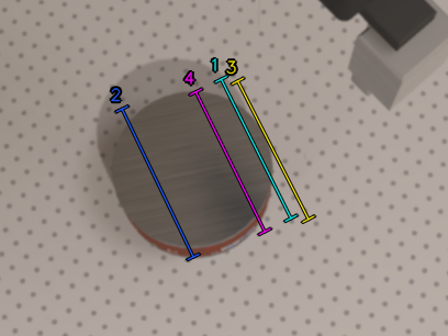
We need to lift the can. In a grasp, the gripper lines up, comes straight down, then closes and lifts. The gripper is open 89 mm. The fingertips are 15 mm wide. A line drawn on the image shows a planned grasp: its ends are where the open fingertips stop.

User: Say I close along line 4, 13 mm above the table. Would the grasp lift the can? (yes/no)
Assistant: yes
